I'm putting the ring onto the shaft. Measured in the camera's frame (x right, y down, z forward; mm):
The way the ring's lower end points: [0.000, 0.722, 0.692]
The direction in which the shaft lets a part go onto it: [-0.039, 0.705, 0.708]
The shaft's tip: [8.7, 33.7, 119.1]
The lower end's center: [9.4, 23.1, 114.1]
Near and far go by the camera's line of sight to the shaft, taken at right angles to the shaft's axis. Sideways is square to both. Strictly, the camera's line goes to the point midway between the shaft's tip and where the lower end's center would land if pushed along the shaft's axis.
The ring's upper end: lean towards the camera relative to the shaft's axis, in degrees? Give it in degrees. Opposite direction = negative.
-1
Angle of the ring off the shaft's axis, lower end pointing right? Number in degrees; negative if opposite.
2
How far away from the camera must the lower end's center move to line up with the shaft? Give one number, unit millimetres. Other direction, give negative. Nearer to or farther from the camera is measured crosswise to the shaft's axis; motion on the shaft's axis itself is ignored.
-4.0
